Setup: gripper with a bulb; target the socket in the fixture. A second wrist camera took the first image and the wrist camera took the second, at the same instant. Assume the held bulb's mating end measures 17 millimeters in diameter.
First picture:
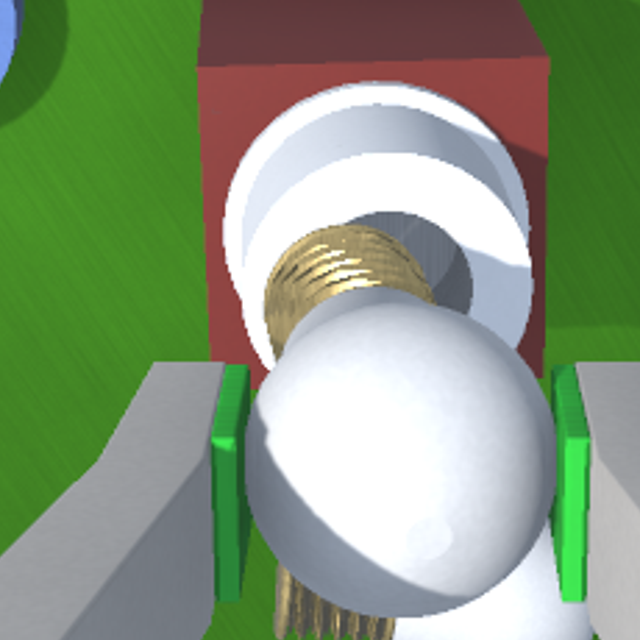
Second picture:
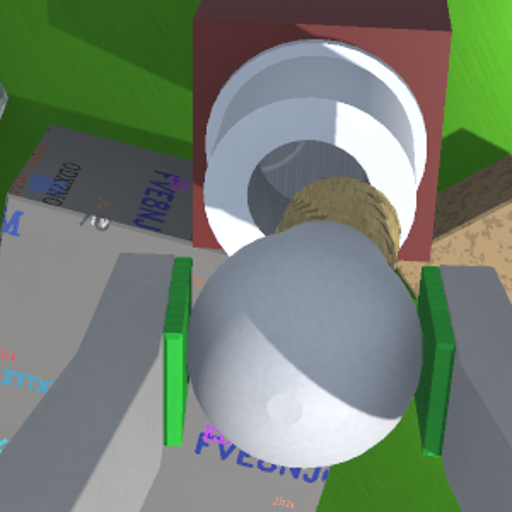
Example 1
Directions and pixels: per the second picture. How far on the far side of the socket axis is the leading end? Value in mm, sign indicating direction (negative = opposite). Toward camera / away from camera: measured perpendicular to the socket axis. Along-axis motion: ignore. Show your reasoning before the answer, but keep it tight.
The second picture: leading end at (341, 229), socket at (309, 198)
The first picture: leading end at (343, 296), socket at (387, 291)
Let g be the gap along the axis, d the offset away from the second picture's camera, and s the offset to the right in the second picture
s ≈ 4.9 mm
In the second picture it looks 3.8 mm out along the axis: 0.42 g + 0.91 d - 0.03 s = 3.8
In the first picture it looks -0.3 mm out along the axis: 0.37 g - 0.91 d - 0.17 s = -0.3
Solving: g = 5.7 mm, d = 1.7 mm
Answer: 1.7
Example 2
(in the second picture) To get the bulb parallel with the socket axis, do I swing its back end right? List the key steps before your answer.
Leading end at (341, 229)
30 mm back along its center line: (310, 329)
If it were straight, that would be at (334, 341)
The difference has a component of 25.0 px left
At about 8.46 px/mm, that's 25.0 / 8.46 = 3.0 mm
Its back end leans asin(3.0 / 30) = 6° that way, so its leading end points right
Answer: yes
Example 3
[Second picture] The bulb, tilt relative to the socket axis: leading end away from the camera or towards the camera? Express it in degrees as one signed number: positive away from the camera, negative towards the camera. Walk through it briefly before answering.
If it were straight, the bulb would be seen about 26° from end-on
It's seen about 24° from end-on
Its back end leans 26 - 24 = 2° towards the camera, so its leading end points away from the camera
Answer: 2
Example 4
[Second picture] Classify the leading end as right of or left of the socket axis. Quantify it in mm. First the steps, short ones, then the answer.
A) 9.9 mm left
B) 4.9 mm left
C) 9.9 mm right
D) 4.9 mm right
Leading end at (341, 229), socket at (309, 198)
Gap along the axis ≈ 5.7 mm
Pushed straight in, it lands at (342, 212)
Its miss has a component of 34.4 px right
Scale that way ≈ 6.97 px/mm
Offset = 34.4 / 6.97 = 4.9 mm
Answer: D
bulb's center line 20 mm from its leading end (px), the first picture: (374, 383)
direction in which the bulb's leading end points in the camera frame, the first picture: [-0.17, -0.38, 0.91]
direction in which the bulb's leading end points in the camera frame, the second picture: [0.18, -0.40, 0.90]
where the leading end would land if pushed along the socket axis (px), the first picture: (340, 276)
